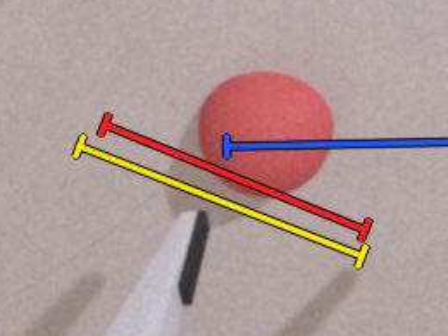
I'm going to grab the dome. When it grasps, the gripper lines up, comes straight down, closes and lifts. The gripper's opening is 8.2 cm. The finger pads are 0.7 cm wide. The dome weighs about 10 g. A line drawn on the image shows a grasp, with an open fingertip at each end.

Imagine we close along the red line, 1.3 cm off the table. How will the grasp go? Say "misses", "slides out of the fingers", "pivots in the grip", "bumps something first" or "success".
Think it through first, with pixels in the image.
Open fingertips: (104, 124) and (364, 230)
Way in: clear.
The fingers overlap it by 0.6 cm from their tips.
They meet a corner or a slope.
That's too steep for friction to hold.
Answer: slides out of the fingers
